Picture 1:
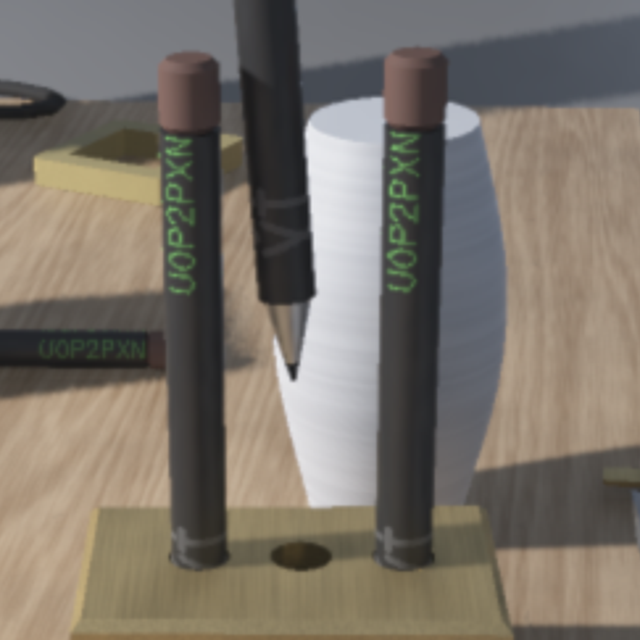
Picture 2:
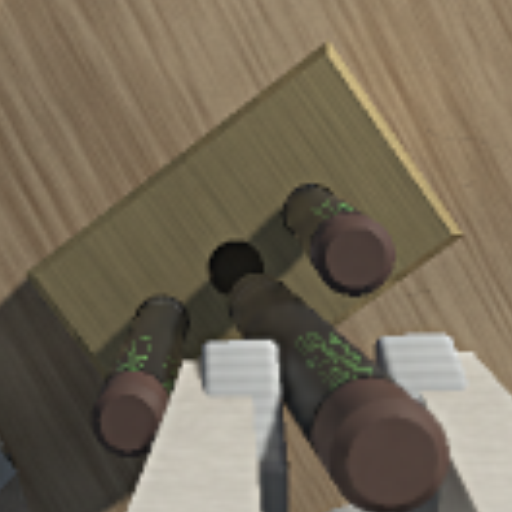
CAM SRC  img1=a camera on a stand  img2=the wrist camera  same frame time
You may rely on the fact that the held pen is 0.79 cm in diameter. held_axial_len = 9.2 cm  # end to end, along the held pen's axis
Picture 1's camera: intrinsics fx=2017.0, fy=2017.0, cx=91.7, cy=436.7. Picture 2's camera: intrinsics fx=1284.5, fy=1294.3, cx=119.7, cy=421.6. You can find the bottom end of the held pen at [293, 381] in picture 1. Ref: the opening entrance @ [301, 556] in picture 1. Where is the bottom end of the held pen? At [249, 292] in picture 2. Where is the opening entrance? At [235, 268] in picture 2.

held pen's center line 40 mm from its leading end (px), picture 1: [271, 86]
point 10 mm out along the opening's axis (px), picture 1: [301, 491]
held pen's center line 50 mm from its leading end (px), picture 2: [301, 354]
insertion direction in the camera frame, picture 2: [0.08, -0.22, 0.97]
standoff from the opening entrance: 25.8 mm
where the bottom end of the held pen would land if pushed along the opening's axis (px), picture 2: [246, 272]
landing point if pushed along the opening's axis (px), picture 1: [293, 551]
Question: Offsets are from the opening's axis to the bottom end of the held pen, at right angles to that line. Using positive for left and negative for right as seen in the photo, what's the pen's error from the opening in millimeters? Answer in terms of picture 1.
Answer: +1.0 mm
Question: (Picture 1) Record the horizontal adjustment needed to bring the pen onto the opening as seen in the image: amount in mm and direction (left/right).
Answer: 1.0 mm right
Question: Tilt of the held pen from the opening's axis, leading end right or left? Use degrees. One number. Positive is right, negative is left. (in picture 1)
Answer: 4
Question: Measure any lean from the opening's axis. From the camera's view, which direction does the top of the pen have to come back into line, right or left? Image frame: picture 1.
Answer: Right
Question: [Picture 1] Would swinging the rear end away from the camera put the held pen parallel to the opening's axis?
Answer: no
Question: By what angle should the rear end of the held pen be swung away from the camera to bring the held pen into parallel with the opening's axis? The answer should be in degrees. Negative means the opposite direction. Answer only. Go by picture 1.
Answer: -3
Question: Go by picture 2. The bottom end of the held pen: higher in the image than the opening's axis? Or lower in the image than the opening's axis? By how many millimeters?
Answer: lower, 0.6 mm
